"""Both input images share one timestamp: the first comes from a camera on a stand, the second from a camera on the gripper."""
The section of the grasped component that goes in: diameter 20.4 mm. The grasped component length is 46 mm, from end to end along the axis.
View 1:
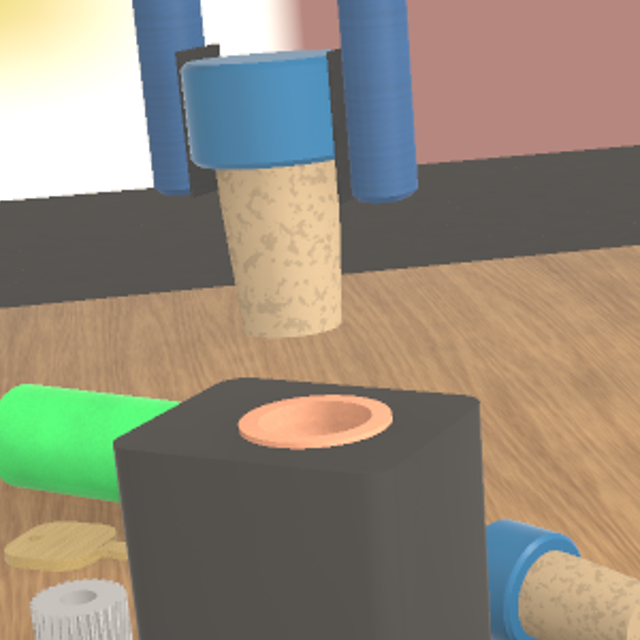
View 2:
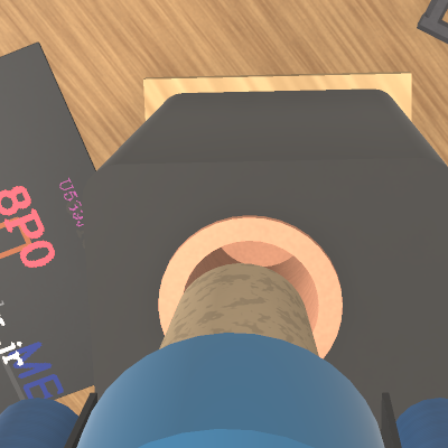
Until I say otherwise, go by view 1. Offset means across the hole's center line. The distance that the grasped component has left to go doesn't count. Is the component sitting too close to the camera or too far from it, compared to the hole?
Too close
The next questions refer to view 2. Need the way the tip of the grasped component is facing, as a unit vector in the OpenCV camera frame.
[-0.03, -0.20, 0.98]
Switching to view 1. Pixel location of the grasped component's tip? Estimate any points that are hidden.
(293, 326)
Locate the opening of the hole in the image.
(315, 418)
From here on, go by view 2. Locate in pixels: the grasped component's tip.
(241, 326)
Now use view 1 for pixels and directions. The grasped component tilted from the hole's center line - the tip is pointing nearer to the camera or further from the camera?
nearer
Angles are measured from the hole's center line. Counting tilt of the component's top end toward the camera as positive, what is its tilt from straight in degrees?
-2.4°
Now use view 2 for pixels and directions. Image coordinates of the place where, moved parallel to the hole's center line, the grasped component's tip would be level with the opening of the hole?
(248, 273)
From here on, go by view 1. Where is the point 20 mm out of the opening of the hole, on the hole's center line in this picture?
(306, 311)
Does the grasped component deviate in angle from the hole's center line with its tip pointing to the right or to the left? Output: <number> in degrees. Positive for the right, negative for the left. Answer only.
0.7
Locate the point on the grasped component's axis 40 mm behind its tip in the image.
(269, 94)
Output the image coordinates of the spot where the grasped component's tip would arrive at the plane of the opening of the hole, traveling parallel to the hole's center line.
(302, 426)
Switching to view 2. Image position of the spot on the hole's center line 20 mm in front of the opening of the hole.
(242, 369)
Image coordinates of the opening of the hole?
(250, 306)
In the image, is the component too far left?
Yes
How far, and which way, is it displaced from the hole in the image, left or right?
0.9 mm left
